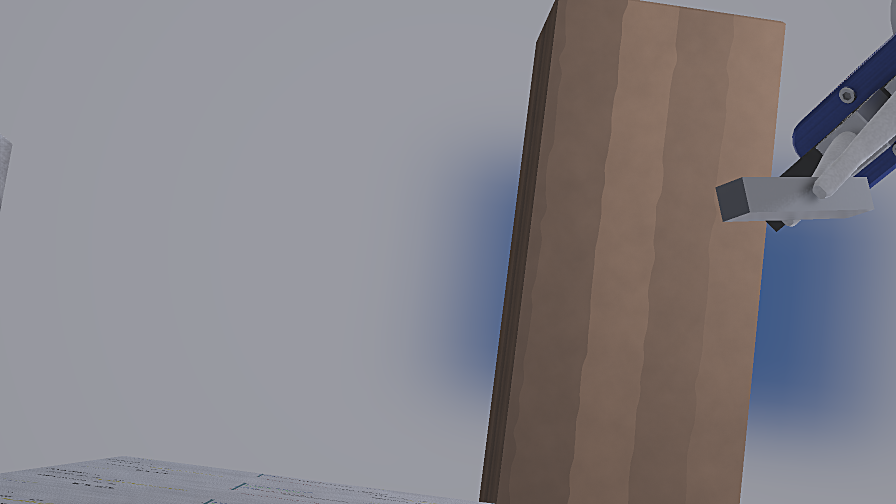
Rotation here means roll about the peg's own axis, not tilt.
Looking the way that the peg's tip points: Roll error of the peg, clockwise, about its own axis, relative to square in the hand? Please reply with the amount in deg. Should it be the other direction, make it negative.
-17
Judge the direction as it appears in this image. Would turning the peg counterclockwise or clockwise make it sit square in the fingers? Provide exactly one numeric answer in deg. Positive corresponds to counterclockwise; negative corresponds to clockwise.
17
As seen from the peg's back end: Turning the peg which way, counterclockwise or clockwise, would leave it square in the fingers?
clockwise
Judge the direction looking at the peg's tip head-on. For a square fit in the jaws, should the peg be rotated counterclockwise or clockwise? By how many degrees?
17 degrees counterclockwise
